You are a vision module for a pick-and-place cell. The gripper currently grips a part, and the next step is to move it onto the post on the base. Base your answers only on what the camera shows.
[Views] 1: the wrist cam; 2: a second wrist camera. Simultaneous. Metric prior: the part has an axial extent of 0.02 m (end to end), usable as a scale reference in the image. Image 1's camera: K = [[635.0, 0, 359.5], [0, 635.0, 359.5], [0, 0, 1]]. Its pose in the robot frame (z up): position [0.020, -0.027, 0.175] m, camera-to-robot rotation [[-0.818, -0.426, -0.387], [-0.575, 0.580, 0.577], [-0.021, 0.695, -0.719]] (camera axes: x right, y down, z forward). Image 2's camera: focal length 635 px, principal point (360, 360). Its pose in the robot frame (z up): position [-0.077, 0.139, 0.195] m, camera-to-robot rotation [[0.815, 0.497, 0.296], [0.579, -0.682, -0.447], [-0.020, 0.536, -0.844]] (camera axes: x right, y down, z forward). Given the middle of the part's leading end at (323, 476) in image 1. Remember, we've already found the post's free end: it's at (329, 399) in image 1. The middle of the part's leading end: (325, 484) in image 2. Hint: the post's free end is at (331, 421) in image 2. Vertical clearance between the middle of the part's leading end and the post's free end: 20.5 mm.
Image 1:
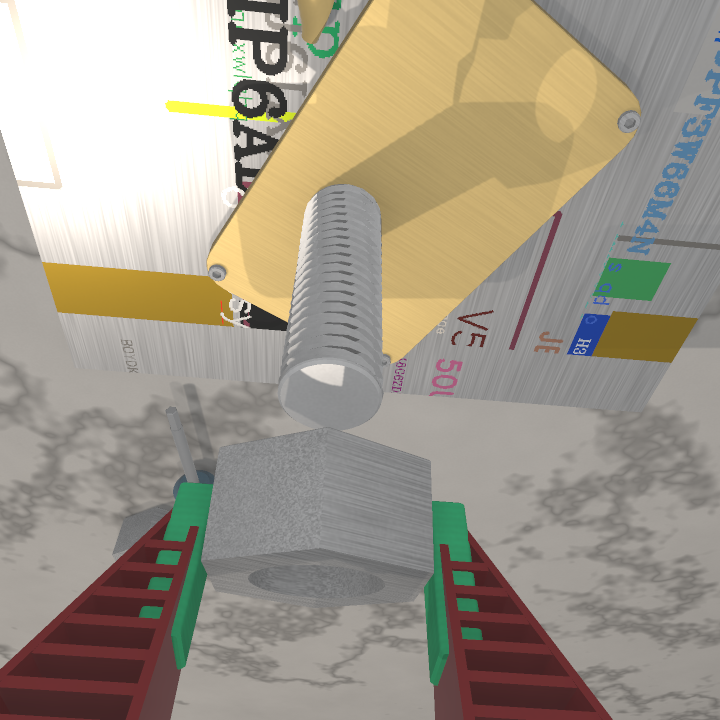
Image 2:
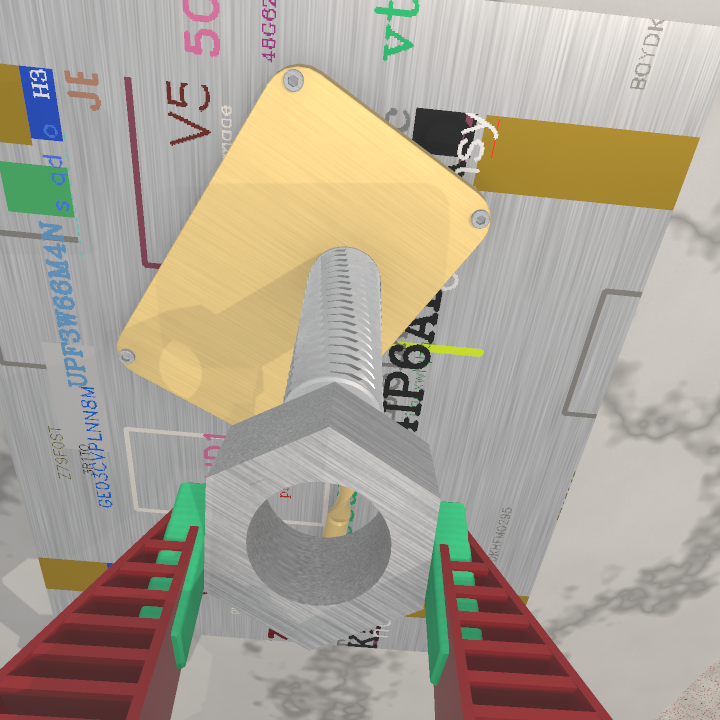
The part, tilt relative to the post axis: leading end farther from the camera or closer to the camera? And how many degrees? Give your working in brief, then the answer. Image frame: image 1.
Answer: Leading end at (323, 476)
20 mm back along its center line: (317, 580)
If it were straight, that would be at (316, 570)
The difference has a component of 12.8 px farther from the camera
At about 2.72 px/mm, that's 12.8 / 2.72 = 4.7 mm
Its tail end leans asin(4.7 / 20) = 14° that way, so its leading end points closer to the camera
Final answer: Closer, 14°
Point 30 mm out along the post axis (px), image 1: (320, 518)
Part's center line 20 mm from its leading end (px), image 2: (318, 544)
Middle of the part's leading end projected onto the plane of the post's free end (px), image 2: (331, 421)
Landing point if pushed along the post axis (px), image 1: (329, 399)
